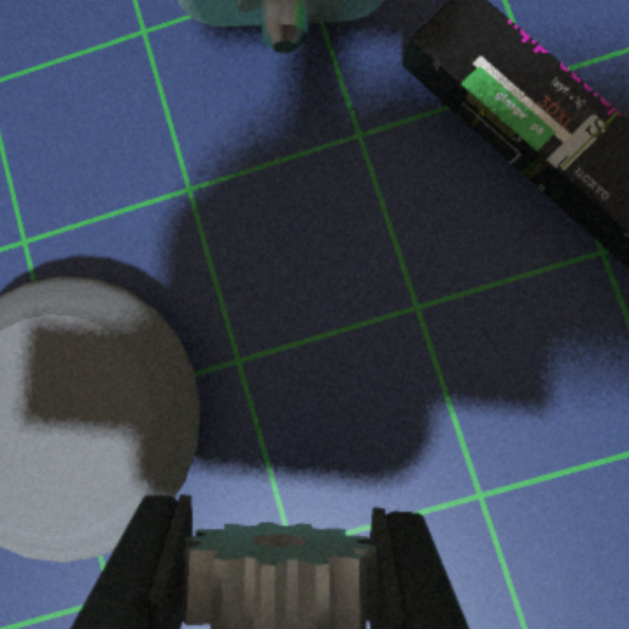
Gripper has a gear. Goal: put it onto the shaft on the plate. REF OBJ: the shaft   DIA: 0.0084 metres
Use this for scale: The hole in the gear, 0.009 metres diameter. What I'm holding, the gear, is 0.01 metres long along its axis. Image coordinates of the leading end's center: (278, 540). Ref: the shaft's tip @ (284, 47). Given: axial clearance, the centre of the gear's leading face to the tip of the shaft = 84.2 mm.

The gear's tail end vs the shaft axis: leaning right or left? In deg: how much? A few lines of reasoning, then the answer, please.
Leading end at (278, 540)
10 mm back along its center line: (278, 610)
If it were straight, that would be at (278, 606)
The difference has a component of 0.6 px left
At about 6.4 px/mm, that's 0.6 / 6.4 = 0.1 mm
Its tail end leans asin(0.1 / 10) = 1° that way, so its leading end points right
So: 1 degree left
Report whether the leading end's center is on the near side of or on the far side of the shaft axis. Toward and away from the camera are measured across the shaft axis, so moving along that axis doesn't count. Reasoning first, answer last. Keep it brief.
Leading end at (278, 540), shaft at (284, 47)
Gap along the axis ≈ 84.2 mm
Pushed straight on, it lands at (280, 39)
Its miss has a component of 7.6 px to the near side
Scale that way ≈ 2.87 px/mm
Offset = 7.6 / 2.87 = 2.6 mm
So: near side
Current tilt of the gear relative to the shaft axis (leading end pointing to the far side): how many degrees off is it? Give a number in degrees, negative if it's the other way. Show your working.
Leading end at (278, 540)
10 mm back along its center line: (278, 610)
If it were straight, that would be at (278, 606)
The difference has a component of 4.1 px to the near side
At about 3.1 px/mm, that's 4.1 / 3.1 = 1.3 mm
Its tail end leans asin(1.3 / 10) = 7° that way, so its leading end points to the far side
So: 7
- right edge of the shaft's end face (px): (296, 47)
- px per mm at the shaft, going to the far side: 2.8
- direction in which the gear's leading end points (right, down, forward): [0.02, -0.97, 0.24]
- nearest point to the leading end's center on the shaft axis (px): (282, 534)
